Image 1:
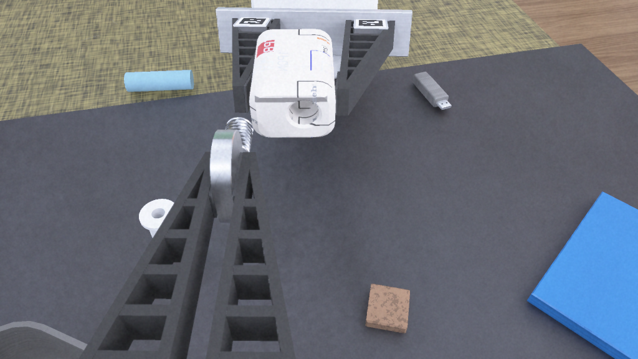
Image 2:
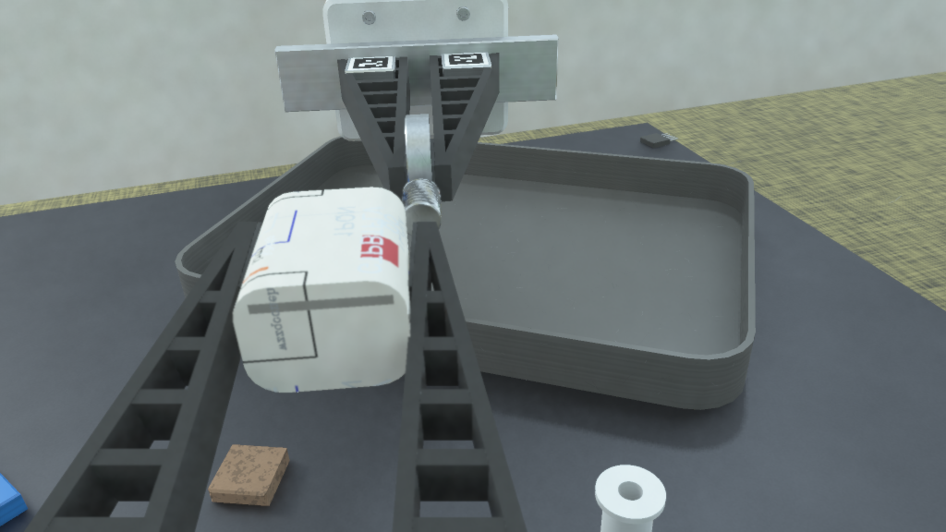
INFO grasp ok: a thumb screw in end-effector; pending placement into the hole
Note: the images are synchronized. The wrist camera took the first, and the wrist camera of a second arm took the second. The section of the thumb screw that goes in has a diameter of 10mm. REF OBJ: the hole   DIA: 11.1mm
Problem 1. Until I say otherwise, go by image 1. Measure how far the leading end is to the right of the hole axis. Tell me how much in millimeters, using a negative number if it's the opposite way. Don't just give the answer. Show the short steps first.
Leading end at [239, 127], hole at [303, 114]
Gap along the axis ≈ 4.4 mm
Pushed straight in, it lands at [241, 119]
Its miss has a component of 62.3 px to the left
Scale that way ≈ 2.78 px/mm
Offset = 62.3 / 2.78 = 22.4 mm
Answer: -22.4

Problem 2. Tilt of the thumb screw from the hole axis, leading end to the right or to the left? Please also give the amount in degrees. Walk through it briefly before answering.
Leading end at [239, 127]
30 mm back along its center line: [228, 188]
If it were straight, that would be at [230, 189]
The difference has a component of 2.5 px to the left
At about 3.23 px/mm, that's 2.5 / 3.23 = 0.8 mm
Its back end leans asin(0.8 / 30) = 2° that way, so its leading end points to the right
Answer: Right, 2 deg

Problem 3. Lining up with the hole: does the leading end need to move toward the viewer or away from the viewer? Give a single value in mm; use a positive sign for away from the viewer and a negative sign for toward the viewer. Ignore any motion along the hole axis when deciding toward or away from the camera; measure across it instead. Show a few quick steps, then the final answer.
Image 1: leading end at [239, 127], hole at [303, 114]
Image 2: leading end at [421, 221], hole at [321, 228]
Let g be the gap along the axis, d the offset away from image 1's camera, and s the offset to the right in image 1
s ≈ -22.4 mm
In image 1 it looks 4.7 mm out along the axis: 0.63 g + 0.78 d + 0.08 s = 4.7
In image 2 it looks 6.2 mm out along the axis: 0.48 g - 0.8 d - 0.35 s = 6.2
Solving: g = 4.5 mm, d = 4.7 mm
Answer: -4.7
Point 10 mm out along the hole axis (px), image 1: [303, 132]
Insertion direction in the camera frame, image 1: [-0.02, -0.72, 0.69]
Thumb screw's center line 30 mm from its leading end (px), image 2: [420, 169]
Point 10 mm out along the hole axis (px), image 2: [325, 209]
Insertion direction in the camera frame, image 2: [0.09, 0.52, -0.85]
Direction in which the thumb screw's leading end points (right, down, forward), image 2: [0.07, 0.53, -0.85]
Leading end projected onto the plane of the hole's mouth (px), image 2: [421, 229]
